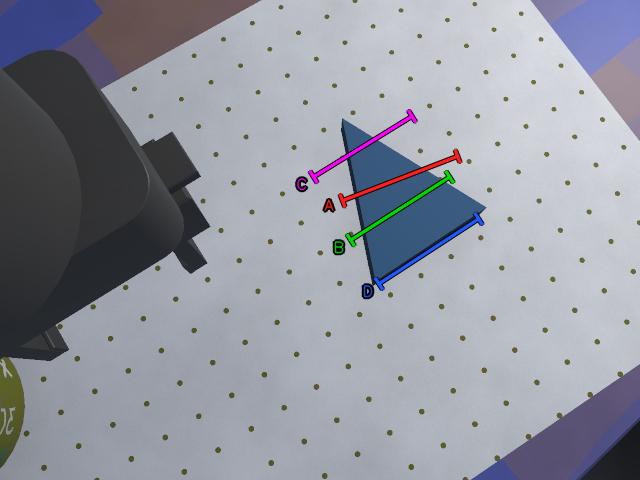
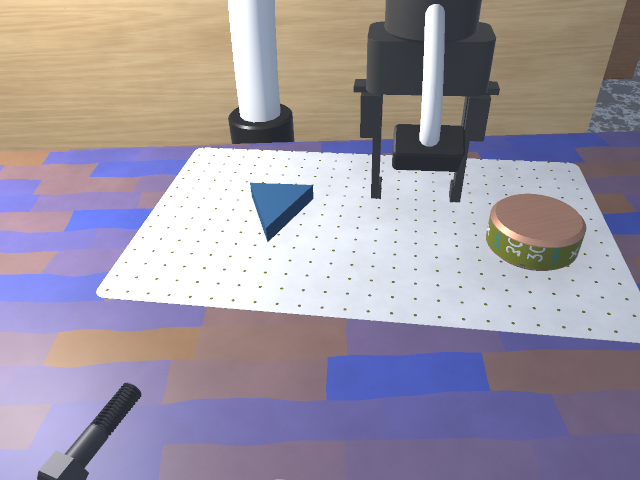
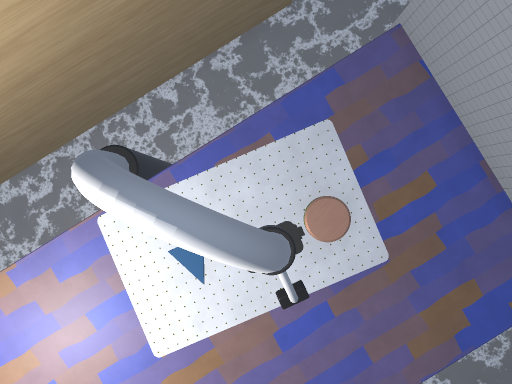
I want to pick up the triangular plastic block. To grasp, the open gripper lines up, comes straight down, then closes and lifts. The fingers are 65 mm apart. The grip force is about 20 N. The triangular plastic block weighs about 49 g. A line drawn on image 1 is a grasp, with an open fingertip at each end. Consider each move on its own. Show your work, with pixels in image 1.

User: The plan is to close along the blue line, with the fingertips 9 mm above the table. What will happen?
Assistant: Open fingertips: (378, 283) and (478, 218)
Way in: a finger hits the triangular plastic block at (477, 202).
Answer: A finger hits the triangular plastic block on the way in.

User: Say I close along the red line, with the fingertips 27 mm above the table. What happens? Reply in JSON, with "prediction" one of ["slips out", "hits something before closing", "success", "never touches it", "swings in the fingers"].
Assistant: Open fingertips: (342, 200) and (457, 156)
Way in: clear.
Between the pads: nothing. They close 9 mm short of it.
Answer: {"prediction": "never touches it"}
